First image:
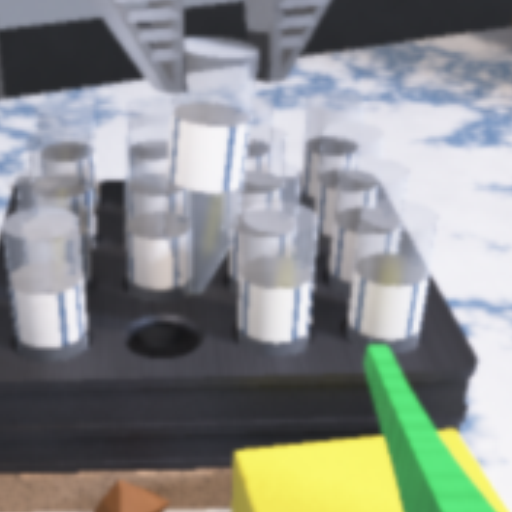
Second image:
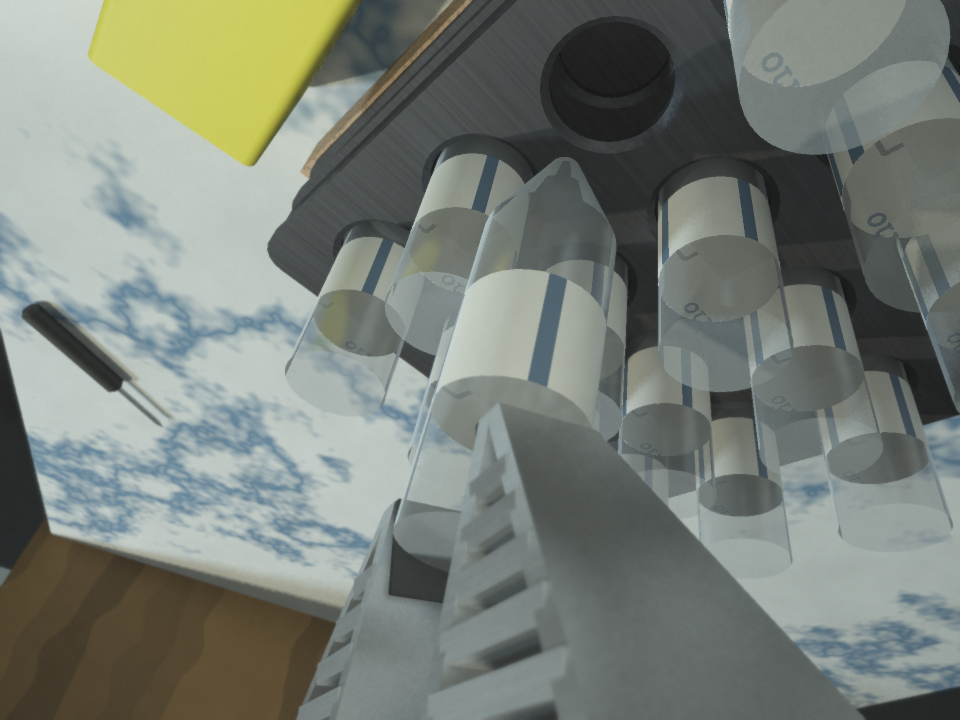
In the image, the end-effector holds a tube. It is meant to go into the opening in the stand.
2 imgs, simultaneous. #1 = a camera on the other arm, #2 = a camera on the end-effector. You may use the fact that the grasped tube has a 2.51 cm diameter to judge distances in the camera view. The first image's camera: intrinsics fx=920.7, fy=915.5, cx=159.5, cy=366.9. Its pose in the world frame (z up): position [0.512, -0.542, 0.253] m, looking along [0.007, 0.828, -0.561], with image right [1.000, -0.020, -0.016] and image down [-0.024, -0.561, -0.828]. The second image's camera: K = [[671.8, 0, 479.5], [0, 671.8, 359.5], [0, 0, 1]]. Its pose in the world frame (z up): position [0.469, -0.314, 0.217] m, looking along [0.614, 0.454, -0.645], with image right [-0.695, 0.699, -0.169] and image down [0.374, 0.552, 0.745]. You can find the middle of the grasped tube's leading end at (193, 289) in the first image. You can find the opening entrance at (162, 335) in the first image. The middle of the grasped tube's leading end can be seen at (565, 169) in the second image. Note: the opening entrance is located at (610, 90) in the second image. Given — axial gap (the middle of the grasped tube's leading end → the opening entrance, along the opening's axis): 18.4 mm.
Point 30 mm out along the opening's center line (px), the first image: (161, 262)
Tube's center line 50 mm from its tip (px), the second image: (523, 360)
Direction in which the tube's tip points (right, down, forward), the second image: [0.21, -0.79, 0.58]
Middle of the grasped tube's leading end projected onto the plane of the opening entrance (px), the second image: (572, 123)
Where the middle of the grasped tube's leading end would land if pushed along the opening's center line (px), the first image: (193, 334)

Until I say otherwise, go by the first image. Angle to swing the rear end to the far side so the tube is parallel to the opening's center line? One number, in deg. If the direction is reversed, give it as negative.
-2

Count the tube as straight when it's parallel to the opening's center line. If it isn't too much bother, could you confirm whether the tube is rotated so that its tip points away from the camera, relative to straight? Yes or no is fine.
No

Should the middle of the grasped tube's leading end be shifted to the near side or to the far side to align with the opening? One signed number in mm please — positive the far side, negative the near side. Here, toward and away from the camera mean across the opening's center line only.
-1.2

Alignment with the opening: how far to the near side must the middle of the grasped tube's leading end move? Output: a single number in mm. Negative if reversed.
1.2

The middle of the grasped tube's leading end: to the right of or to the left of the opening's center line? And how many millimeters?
Right, 11.2 mm

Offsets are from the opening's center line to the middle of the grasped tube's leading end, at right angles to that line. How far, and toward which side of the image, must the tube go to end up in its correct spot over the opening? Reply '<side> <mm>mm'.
left 11.2mm

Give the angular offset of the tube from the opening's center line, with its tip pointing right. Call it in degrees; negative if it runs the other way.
-5

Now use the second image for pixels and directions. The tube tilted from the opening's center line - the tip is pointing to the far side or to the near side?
Near side
